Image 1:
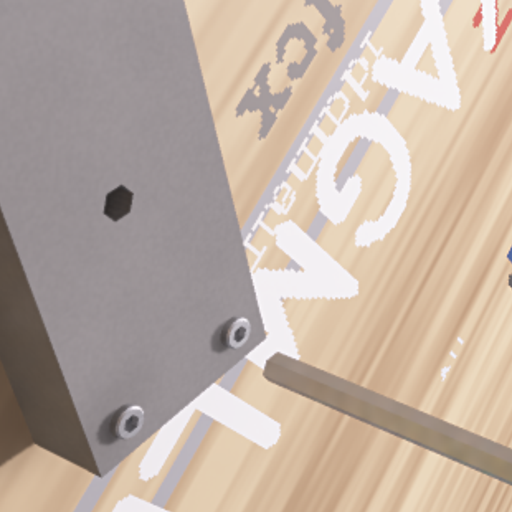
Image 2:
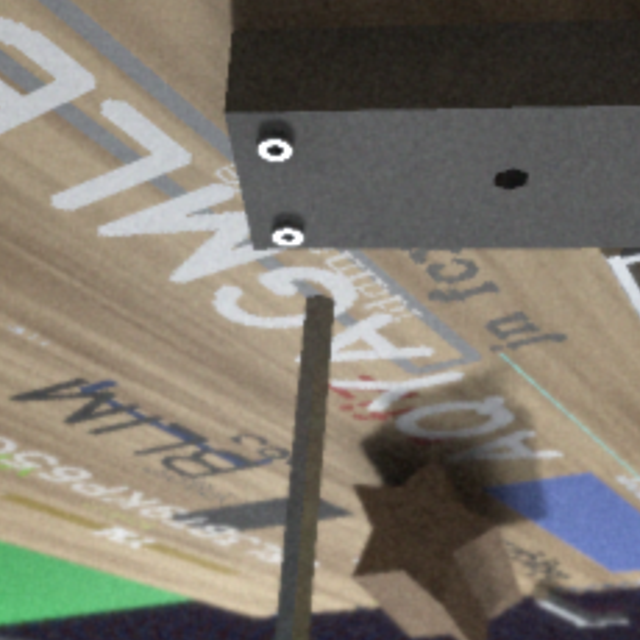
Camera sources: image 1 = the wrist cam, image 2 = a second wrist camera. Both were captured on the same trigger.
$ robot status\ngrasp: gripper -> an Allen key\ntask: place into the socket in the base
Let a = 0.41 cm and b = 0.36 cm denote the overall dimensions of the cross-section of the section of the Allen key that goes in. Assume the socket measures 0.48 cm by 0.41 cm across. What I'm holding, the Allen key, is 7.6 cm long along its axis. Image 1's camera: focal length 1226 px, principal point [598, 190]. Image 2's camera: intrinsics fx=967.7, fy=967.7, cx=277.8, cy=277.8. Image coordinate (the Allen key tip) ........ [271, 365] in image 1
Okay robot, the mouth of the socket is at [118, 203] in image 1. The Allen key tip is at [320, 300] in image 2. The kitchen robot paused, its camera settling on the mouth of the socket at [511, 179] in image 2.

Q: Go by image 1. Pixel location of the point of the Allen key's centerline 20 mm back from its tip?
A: [399, 419]
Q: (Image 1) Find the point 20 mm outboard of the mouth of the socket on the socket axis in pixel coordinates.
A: [240, 248]
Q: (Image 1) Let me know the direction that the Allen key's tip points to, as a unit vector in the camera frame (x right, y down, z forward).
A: [-0.88, -0.28, 0.38]
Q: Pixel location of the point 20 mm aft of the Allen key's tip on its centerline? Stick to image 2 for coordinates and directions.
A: [307, 457]
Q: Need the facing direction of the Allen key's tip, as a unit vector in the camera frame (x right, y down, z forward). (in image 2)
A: [0.10, -0.89, 0.45]
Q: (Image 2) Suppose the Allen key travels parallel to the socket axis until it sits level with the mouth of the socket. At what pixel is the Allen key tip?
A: [323, 201]
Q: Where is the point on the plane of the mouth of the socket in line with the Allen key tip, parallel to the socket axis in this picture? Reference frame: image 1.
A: [189, 331]
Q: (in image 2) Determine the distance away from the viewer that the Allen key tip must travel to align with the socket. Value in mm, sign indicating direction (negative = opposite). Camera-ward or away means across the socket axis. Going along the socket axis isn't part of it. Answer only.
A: -3.3
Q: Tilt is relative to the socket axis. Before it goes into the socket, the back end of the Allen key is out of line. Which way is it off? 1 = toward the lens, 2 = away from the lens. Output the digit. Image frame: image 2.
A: 2
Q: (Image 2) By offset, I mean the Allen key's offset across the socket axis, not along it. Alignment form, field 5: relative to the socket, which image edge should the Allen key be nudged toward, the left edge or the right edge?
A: Right edge
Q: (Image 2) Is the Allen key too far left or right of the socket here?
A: left
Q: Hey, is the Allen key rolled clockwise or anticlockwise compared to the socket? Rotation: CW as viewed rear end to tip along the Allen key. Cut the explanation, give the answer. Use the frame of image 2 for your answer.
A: clockwise
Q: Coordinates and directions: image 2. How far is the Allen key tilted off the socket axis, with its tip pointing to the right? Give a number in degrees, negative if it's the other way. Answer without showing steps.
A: 3
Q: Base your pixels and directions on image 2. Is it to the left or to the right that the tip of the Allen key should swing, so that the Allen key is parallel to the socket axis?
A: left
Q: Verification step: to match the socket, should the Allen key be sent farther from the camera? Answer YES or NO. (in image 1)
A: NO
